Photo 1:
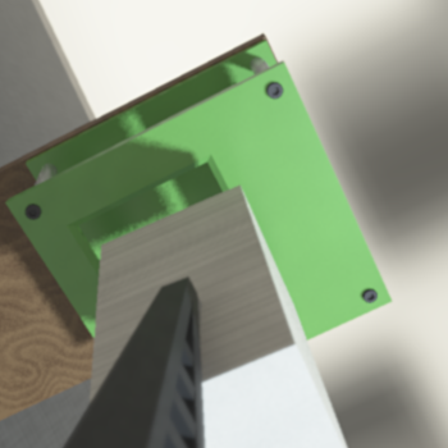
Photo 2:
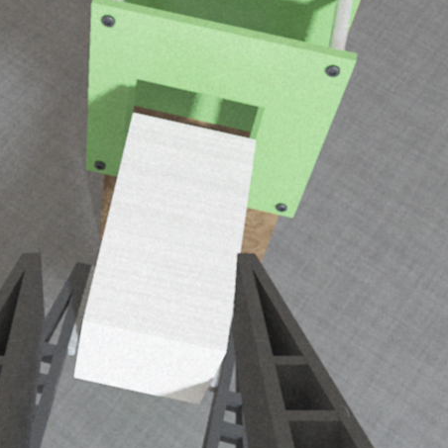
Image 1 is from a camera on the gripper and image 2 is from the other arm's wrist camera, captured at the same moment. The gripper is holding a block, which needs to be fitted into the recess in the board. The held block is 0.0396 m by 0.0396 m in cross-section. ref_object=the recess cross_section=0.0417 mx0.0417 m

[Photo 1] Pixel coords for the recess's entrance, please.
(175, 255)

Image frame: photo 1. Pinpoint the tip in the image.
(200, 275)

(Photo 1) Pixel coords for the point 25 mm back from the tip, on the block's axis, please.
(208, 324)

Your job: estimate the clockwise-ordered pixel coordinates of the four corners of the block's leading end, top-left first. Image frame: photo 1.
(101, 244), (240, 184), (293, 304), (164, 357)

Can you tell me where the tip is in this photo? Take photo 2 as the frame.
(184, 163)

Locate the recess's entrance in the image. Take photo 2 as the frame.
(188, 135)

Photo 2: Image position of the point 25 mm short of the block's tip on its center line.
(172, 224)

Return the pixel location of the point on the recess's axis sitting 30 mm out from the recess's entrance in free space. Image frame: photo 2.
(170, 203)

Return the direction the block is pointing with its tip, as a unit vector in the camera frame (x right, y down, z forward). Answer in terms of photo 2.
[0.18, -0.84, 0.52]

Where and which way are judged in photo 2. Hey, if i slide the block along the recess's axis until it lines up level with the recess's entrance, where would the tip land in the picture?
(194, 124)

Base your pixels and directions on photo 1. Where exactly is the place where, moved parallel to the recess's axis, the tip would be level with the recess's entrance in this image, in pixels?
(197, 249)

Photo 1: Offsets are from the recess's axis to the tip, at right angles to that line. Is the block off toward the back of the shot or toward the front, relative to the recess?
Toward the front

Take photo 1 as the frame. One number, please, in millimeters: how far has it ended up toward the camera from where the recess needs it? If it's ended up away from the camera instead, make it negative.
+1.4 mm

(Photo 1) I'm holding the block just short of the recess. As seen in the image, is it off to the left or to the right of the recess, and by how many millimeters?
To the right, 6.5 mm

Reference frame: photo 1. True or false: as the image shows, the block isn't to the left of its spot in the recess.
True

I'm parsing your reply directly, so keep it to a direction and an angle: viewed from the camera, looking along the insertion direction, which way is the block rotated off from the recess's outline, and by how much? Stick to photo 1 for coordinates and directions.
clockwise 3°

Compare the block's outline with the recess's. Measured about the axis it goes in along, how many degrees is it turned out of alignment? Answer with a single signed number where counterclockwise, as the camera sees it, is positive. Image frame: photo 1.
-3 degrees

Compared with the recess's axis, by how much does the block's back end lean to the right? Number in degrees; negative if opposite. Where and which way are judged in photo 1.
1

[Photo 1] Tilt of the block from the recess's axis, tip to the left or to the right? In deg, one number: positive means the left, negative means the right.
1

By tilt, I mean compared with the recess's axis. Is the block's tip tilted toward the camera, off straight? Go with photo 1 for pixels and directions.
Yes.

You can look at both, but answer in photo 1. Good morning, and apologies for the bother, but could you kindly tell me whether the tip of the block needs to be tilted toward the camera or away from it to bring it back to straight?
Away
